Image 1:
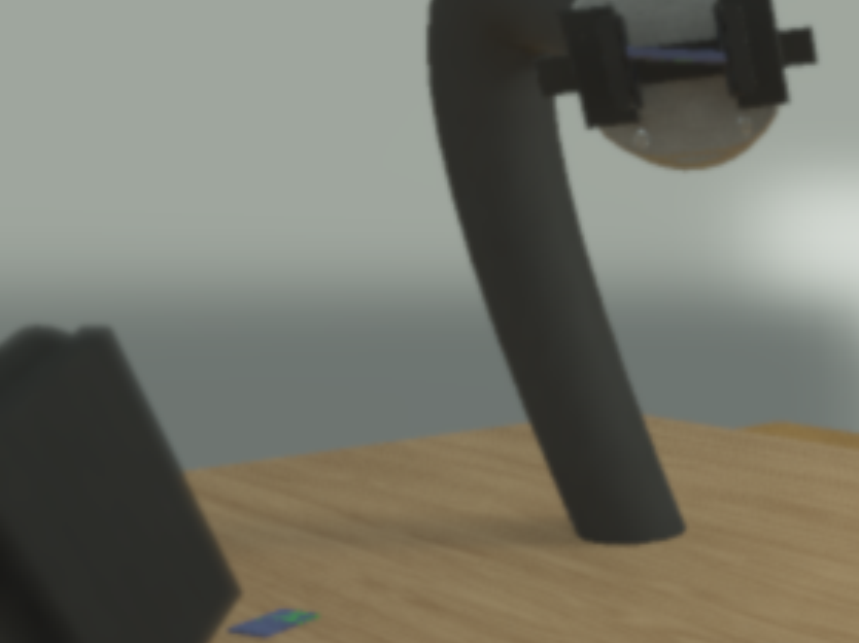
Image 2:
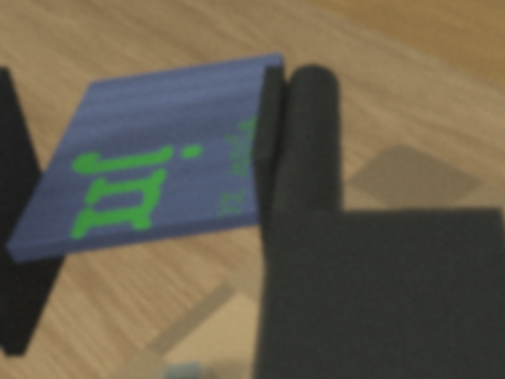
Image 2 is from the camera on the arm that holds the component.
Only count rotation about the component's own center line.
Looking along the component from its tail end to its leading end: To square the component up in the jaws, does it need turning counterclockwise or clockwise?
Clockwise
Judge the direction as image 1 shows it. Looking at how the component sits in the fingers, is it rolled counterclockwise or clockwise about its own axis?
Clockwise
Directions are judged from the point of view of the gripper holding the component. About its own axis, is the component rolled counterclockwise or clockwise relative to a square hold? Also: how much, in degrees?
Counterclockwise, 9 degrees
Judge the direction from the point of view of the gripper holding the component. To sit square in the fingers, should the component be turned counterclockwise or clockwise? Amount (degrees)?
Clockwise, 9 degrees
